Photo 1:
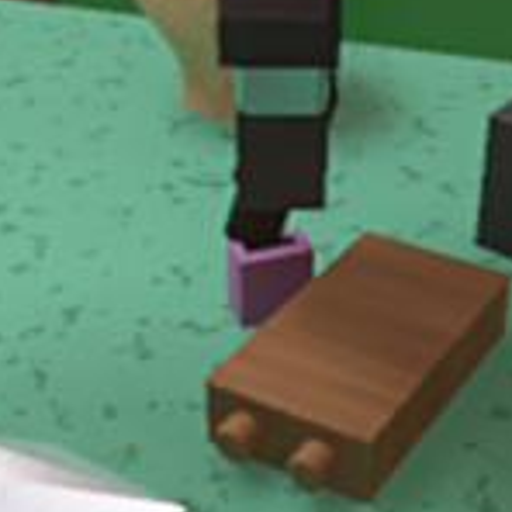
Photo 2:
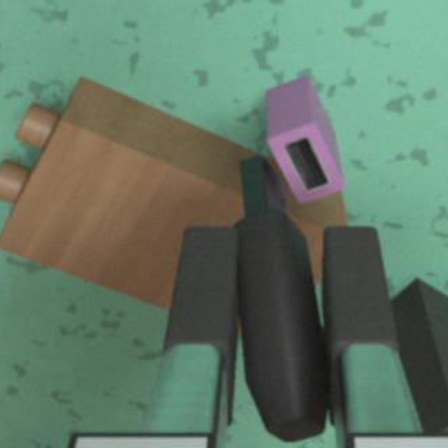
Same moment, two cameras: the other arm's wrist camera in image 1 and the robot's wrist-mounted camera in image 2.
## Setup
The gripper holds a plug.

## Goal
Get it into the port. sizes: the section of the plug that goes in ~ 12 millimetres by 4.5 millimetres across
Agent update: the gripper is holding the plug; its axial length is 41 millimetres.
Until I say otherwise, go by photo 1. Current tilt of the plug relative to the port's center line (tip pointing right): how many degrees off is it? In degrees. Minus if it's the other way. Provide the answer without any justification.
-18
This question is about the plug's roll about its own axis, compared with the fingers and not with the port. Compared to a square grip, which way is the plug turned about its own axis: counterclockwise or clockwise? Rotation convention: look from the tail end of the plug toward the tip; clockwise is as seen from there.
Counterclockwise
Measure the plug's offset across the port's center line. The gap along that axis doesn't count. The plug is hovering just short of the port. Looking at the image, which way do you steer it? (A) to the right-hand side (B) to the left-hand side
A
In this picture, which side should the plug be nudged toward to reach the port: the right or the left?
It should be nudged toward the right.
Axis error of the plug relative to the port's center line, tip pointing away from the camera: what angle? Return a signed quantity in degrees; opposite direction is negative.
-5
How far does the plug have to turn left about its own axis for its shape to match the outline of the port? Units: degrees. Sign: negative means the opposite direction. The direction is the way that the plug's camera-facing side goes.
1
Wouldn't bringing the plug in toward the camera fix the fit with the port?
No
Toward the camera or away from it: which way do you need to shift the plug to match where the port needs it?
Away
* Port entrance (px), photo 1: [270, 244]
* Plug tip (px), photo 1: [250, 239]
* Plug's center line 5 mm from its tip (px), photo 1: [257, 219]
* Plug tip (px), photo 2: [262, 171]
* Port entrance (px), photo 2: [307, 164]
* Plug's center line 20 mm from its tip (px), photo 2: [276, 277]
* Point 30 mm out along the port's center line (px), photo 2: [321, 289]
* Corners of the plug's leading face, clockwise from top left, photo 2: [238, 160], [260, 152], [284, 183], [263, 190]
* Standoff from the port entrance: 6.5 mm
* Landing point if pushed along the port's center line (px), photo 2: [261, 149]
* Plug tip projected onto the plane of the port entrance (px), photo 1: [250, 265]
